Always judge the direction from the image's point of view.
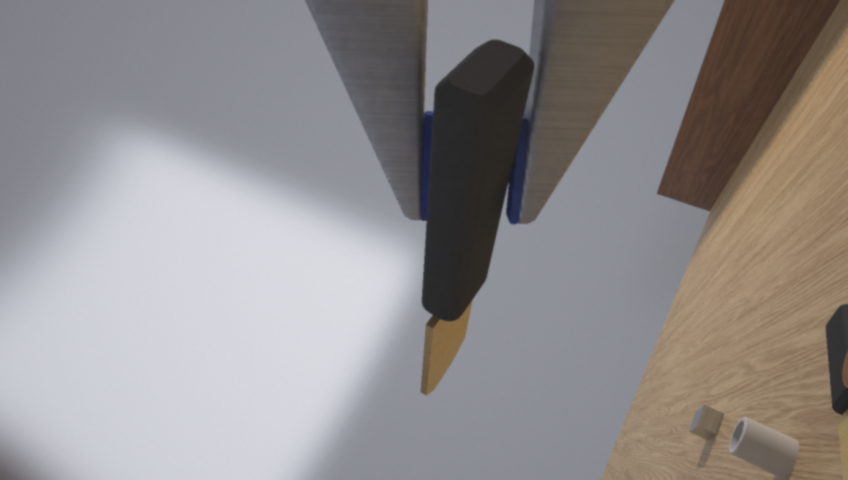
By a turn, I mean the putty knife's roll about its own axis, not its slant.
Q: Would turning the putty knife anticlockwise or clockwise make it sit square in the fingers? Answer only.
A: anticlockwise
